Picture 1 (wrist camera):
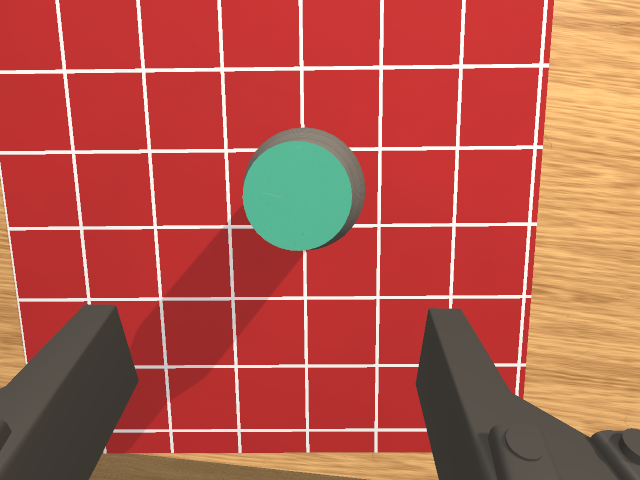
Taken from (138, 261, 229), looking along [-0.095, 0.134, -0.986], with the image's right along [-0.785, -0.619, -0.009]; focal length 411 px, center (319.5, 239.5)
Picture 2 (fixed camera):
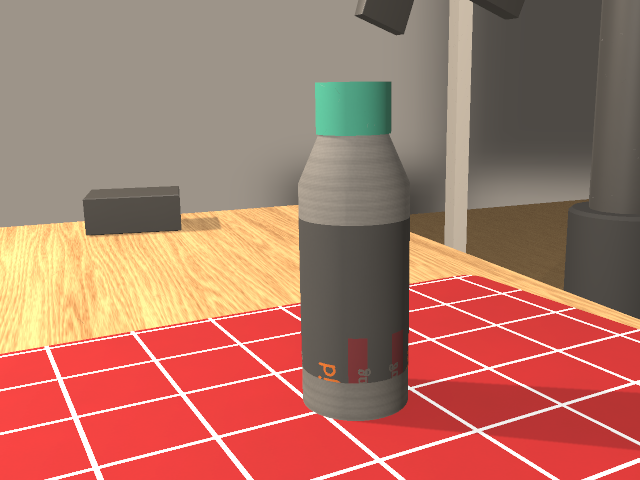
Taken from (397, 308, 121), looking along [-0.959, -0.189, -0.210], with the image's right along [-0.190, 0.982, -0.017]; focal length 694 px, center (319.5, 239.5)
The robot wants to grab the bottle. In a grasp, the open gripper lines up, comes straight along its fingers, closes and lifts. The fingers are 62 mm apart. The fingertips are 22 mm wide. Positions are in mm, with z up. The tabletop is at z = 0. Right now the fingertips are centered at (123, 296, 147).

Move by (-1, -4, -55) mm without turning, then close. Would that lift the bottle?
No.
